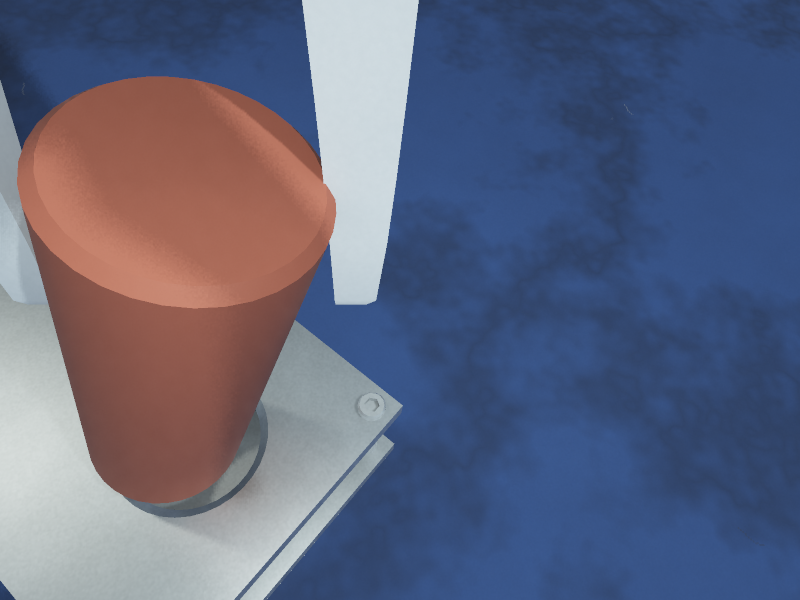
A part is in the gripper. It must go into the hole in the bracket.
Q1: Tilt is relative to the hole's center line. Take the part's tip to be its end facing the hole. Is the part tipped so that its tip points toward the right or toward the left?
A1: Its tip points toward the left.
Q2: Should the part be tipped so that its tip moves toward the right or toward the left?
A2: Its tip should move toward the right.
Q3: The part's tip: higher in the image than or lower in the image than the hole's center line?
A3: lower
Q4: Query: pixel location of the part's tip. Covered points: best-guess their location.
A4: (168, 431)
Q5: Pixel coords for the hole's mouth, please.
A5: (190, 436)
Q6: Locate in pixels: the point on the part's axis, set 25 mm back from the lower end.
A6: (172, 388)
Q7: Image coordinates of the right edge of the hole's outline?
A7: (258, 438)
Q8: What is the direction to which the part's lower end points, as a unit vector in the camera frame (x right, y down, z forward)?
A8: [-0.36, 0.51, 0.78]
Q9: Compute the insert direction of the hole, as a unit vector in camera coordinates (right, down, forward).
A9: [-0.08, 0.54, 0.84]
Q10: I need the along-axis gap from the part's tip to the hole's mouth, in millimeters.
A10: 6.7 mm
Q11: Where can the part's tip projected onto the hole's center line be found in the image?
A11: (182, 427)
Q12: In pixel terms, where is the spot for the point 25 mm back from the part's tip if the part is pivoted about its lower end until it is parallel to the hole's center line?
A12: (131, 385)
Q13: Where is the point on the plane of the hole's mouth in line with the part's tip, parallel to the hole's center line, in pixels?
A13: (176, 441)
